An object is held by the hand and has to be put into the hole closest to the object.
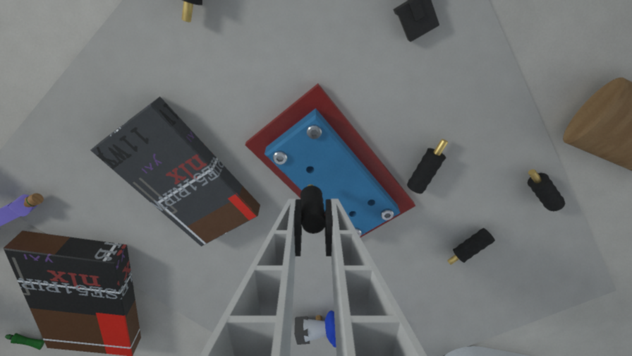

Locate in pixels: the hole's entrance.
(310, 169)

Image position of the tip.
(310, 187)

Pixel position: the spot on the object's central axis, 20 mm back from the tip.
(312, 209)

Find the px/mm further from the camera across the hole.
1.7

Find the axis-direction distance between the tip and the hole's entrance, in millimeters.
9.1

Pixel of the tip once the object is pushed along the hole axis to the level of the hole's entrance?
(310, 177)

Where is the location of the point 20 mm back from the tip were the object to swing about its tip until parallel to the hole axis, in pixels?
(310, 213)

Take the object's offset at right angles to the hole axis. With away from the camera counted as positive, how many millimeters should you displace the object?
-4.4 mm

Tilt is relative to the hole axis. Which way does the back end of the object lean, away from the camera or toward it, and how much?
Toward the camera, 6 degrees.
